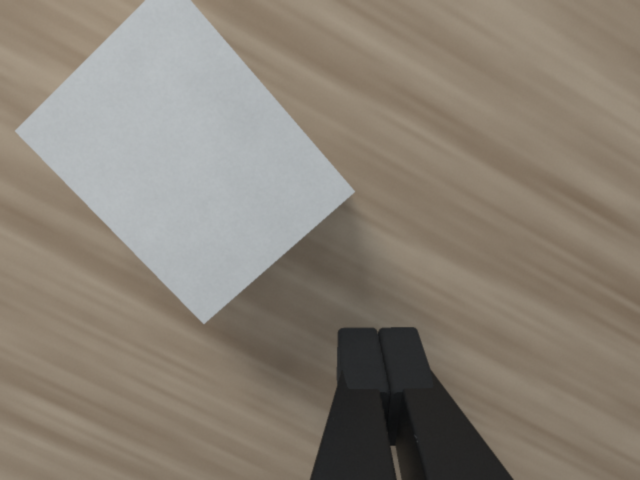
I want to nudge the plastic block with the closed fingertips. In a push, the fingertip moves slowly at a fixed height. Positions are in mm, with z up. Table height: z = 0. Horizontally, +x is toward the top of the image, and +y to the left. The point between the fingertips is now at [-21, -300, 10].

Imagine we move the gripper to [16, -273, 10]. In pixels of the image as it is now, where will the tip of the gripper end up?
[270, 216]

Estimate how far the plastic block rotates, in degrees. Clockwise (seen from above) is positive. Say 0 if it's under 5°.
0
